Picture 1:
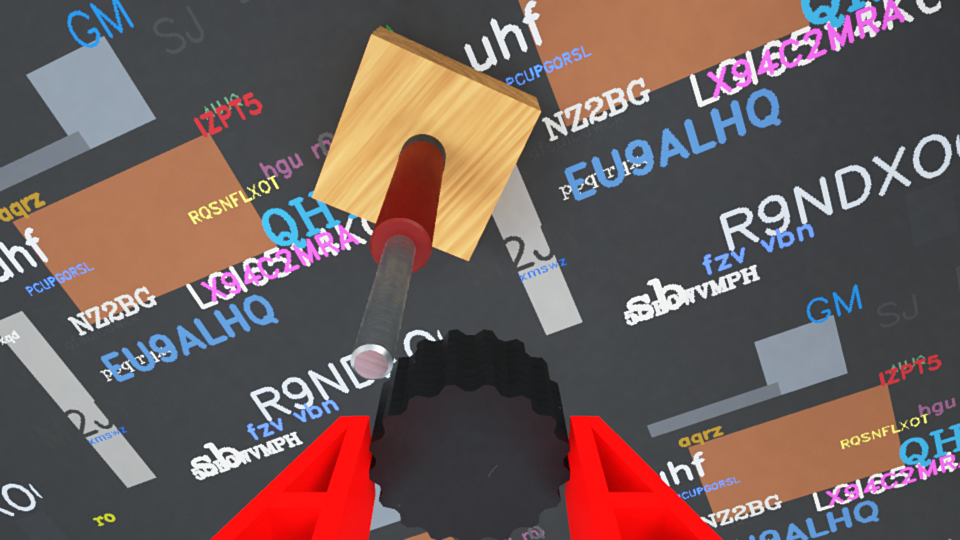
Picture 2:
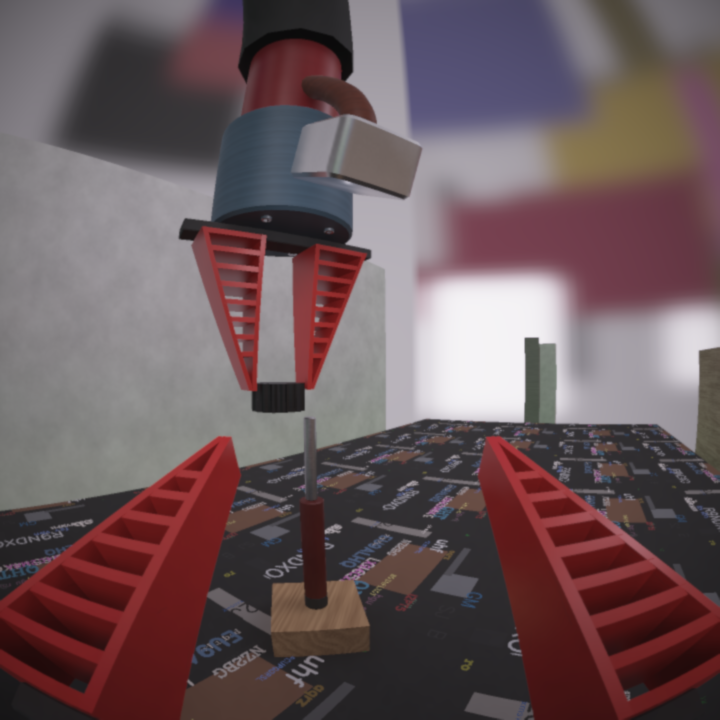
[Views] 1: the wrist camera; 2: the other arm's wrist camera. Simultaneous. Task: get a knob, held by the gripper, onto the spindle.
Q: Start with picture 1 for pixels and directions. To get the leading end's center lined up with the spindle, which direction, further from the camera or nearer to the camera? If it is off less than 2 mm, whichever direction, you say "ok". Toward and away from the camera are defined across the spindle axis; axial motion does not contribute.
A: Nearer
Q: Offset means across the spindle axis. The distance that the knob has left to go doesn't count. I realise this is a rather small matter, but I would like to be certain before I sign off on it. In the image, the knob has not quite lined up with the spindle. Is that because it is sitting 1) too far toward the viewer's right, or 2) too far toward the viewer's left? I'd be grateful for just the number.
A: 1
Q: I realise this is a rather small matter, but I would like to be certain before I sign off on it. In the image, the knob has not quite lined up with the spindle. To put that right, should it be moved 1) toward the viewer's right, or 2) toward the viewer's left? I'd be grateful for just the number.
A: 2
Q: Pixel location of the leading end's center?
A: (470, 406)
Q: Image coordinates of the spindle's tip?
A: (371, 364)
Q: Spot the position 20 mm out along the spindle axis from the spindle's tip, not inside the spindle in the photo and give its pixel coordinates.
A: (349, 450)
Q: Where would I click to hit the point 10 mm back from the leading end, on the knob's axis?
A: (470, 449)
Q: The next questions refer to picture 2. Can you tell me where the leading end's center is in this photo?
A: (278, 410)
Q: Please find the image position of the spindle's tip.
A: (309, 417)
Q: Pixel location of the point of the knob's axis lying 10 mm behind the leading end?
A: (278, 390)
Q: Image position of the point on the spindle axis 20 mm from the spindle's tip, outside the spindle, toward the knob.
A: (309, 378)
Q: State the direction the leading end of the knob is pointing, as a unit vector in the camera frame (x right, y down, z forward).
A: [0.00, 1.00, -0.02]
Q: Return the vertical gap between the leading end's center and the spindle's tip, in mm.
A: 3.8 mm
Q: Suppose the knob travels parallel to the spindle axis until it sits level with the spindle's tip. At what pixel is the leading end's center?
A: (278, 417)
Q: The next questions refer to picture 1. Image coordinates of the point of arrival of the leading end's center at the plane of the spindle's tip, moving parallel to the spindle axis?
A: (470, 391)
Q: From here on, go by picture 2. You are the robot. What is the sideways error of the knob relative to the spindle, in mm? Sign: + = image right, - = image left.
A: -16.1 mm
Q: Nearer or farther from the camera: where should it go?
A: farther
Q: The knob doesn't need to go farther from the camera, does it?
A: Yes, it does.
